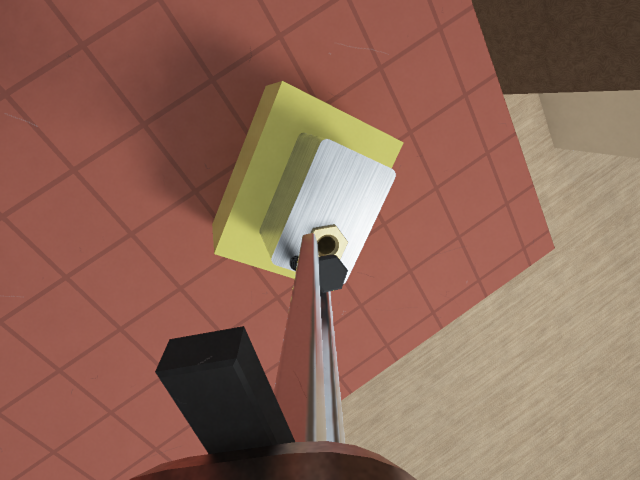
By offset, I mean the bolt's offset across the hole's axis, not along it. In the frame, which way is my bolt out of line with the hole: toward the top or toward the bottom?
bottom

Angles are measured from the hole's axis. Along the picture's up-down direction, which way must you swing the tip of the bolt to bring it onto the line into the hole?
Upward

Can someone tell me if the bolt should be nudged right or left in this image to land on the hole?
It should be nudged right.

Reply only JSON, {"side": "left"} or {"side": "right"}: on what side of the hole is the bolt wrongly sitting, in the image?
{"side": "left"}

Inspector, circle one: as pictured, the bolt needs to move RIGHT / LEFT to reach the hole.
Right
